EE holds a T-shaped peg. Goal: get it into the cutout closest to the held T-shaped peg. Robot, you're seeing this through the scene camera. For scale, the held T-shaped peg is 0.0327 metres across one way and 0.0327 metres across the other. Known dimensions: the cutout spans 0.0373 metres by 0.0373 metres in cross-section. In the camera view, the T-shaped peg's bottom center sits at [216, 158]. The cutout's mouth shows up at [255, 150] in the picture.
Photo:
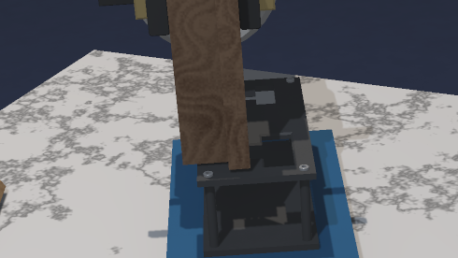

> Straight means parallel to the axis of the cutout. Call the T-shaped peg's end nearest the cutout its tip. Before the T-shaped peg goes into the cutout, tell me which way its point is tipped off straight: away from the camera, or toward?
Toward
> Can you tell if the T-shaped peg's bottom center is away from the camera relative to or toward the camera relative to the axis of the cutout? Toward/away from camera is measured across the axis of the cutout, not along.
Toward
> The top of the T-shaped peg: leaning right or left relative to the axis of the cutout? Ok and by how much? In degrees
0°
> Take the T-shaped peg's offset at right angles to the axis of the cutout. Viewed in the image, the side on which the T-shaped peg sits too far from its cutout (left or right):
Left
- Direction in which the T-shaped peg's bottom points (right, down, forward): [0.06, 0.90, 0.44]
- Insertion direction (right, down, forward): [0.05, 0.87, 0.50]
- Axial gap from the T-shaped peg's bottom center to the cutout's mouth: 1.1 mm
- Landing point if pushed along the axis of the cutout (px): [216, 160]
